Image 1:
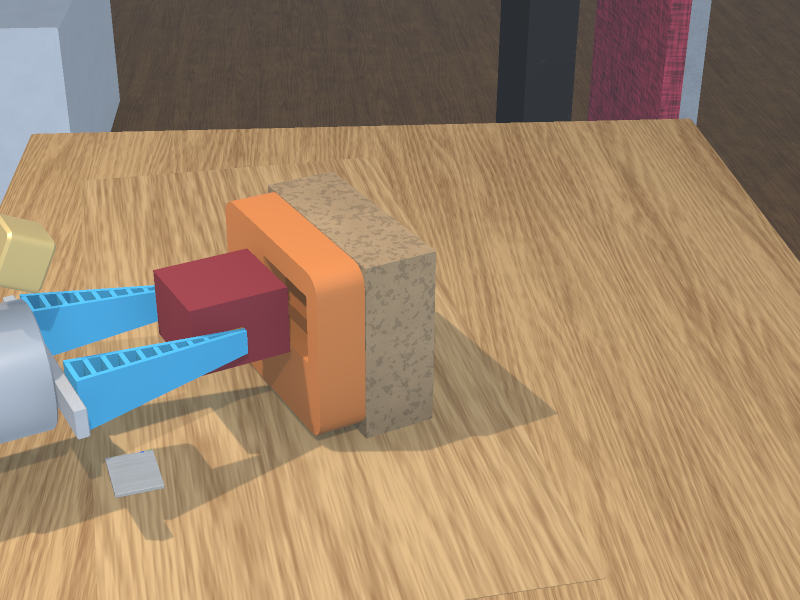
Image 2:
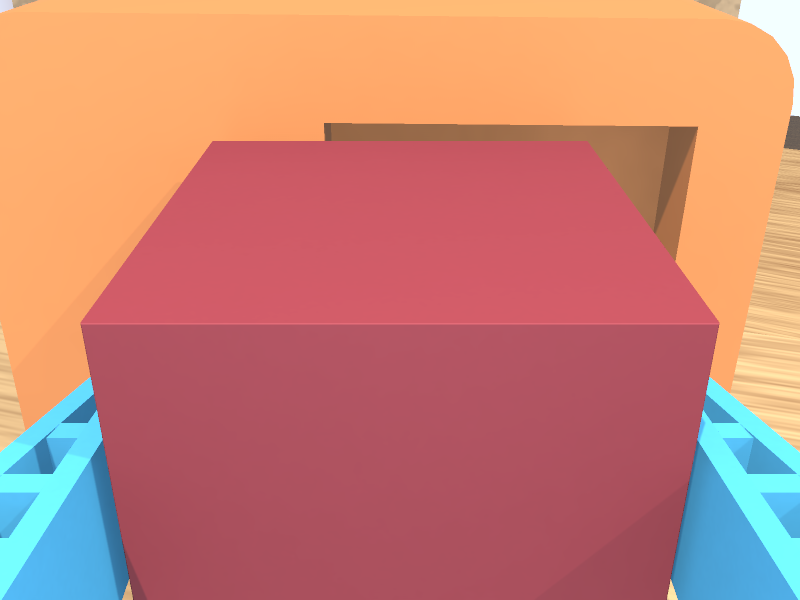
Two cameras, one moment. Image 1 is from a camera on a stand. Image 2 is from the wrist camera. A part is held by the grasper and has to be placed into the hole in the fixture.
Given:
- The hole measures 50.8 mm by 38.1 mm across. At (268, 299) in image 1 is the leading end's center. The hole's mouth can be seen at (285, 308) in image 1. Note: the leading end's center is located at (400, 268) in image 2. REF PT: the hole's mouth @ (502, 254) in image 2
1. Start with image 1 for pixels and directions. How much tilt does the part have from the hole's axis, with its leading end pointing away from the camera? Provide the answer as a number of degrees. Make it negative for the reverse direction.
0.0
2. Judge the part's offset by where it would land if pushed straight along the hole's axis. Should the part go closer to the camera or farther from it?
Closer
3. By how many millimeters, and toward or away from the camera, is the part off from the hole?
13.4 mm away from the camera.
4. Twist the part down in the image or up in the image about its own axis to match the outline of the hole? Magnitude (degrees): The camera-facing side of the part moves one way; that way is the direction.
down, 0.5 deg
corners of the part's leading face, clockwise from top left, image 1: (247, 248), (287, 287), (290, 351), (250, 310)
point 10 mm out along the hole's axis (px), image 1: (267, 313)
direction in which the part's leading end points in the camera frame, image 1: [0.87, -0.23, 0.43]
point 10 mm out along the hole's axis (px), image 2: (510, 283)
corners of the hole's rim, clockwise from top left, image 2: (323, 122), (698, 126), (657, 368), (331, 365)
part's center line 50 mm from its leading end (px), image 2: (399, 496)
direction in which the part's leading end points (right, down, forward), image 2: [0.00, -0.44, 0.90]
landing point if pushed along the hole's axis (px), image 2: (400, 260)
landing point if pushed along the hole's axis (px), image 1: (273, 298)
